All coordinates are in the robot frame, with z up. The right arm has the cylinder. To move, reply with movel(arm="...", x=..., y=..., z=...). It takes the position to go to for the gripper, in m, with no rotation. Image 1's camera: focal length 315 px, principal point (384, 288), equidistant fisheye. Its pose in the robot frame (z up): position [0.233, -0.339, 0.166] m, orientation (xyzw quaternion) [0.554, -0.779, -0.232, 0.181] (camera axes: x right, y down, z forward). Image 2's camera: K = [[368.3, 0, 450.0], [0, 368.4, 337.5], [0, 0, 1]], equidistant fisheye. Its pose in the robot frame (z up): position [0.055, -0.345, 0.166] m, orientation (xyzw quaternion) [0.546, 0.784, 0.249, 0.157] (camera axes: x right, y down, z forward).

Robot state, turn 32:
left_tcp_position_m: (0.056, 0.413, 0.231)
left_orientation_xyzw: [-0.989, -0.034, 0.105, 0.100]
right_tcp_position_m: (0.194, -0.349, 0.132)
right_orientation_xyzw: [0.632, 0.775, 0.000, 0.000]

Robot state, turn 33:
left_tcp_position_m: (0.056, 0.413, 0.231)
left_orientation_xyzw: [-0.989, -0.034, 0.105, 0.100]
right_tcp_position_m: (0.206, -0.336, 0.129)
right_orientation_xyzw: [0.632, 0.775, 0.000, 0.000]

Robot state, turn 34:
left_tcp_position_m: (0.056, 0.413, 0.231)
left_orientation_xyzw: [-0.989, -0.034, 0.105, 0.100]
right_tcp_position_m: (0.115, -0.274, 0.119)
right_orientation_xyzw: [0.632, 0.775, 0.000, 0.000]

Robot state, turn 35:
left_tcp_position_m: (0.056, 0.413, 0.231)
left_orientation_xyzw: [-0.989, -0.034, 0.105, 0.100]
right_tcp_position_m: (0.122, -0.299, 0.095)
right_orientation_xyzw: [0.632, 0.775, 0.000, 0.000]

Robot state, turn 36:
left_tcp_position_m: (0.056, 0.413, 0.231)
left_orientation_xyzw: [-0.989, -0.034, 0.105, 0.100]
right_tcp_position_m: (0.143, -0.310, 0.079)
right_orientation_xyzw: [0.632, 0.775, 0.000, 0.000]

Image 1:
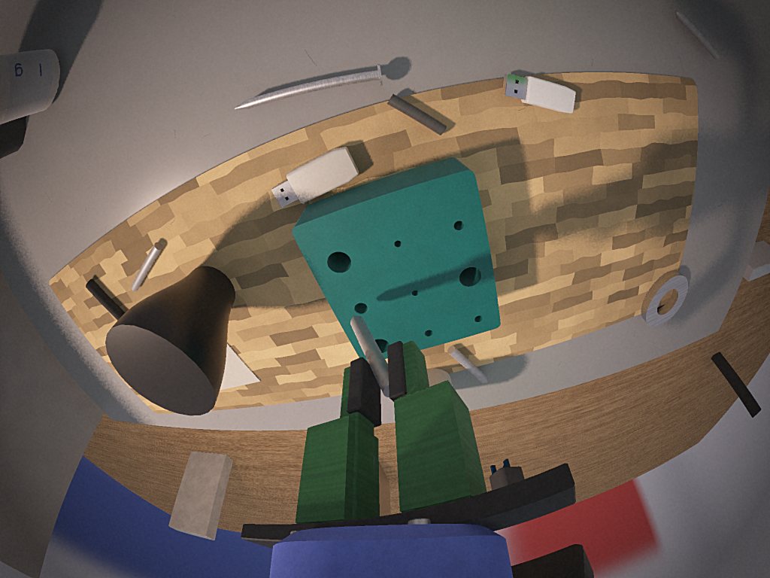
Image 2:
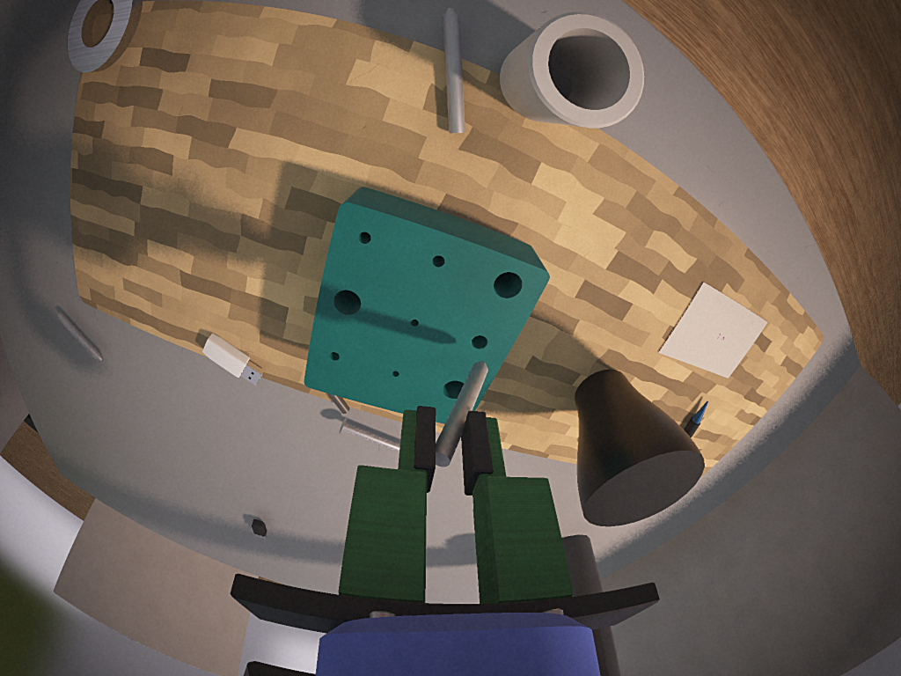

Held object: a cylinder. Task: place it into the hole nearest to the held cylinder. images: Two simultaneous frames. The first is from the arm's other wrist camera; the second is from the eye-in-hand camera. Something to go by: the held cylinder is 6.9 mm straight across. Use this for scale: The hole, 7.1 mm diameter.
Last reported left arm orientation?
[-0.989, -0.034, 0.105, 0.100]

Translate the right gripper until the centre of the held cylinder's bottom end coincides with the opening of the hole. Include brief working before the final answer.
Now at (0.143, -0.310, 0.079)
Move by (-0.003, -0.002, -0.011)
x: 0.143 - 0.003 = 0.140
y: -0.310 - 0.002 = -0.312
z: 0.079 - 0.011 = 0.068
Answer: movel(arm="right", x=0.140, y=-0.312, z=0.068)
